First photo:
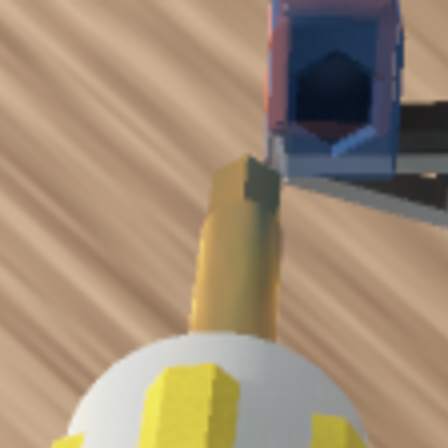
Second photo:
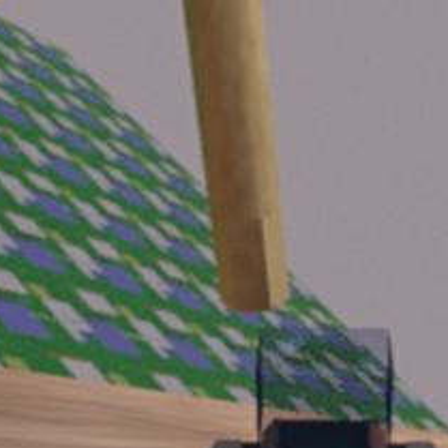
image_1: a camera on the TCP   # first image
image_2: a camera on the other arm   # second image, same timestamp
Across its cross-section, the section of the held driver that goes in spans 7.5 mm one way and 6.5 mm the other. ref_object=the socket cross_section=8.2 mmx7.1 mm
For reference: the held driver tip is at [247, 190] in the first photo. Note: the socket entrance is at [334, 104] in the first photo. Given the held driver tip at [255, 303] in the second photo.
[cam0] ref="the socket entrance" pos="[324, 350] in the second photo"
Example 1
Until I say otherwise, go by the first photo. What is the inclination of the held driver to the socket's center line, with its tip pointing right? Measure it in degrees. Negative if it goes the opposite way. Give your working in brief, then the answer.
Tip at [247, 190]
30 mm back along its center line: [230, 347]
If it were straight, that would be at [245, 319]
The difference has a component of 15.8 px left
At about 11.72 px/mm, that's 15.8 / 11.72 = 1.3 mm
Its tail end leans asin(1.3 / 30) = 2° that way, so its tip points right
=> 2
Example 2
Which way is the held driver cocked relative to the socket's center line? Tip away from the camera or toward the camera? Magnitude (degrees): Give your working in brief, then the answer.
If it were straight, the held driver would be seen about 20° from end-on
It's seen about 25° from end-on
Its tail end leans 25 - 20 = 5° away from the camera, so its tip points toward the camera
=> Toward, 5 degrees
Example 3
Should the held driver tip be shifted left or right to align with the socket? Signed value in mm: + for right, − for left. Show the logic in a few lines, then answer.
Tip at [247, 190], socket at [334, 104]
Gap along the axis ≈ 1.9 mm
Pushed straight in, it lands at [247, 183]
Its miss has a component of 89.6 px left
Scale that way ≈ 10.51 px/mm
Offset = 89.6 / 10.51 = 8.5 mm
=> 8.5
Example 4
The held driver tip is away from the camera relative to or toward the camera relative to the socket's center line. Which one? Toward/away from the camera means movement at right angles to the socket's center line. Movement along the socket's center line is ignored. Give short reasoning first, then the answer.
The first photo: tip at [247, 190], socket at [334, 104]
The second photo: tip at [255, 303], socket at [324, 350]
Let g be the gap along the axis, d the offset away from the first photo's camera, and s the offset to the right in the first photo
s ≈ -8.5 mm
In the first photo it looks 6.6 mm out along the axis: 0.31 g + 0.95 d + 0.06 s = 6.6
In the second photo it looks 4.9 mm out along the axis: 0.92 g - 0.03 d - 0.39 s = 4.9
Solving: g = 1.9 mm, d = 6.8 mm
=> Away
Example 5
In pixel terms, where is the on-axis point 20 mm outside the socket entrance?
[340, 181]
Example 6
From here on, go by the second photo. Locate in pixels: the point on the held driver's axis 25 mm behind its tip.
[228, 56]
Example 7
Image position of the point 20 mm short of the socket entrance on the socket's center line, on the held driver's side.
[326, 151]
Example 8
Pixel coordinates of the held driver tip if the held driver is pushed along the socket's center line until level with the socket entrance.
[256, 320]
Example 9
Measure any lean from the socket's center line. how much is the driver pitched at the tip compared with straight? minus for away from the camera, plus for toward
+2°
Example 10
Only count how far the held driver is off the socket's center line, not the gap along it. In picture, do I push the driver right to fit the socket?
Yes
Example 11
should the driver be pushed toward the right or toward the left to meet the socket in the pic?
toward the right
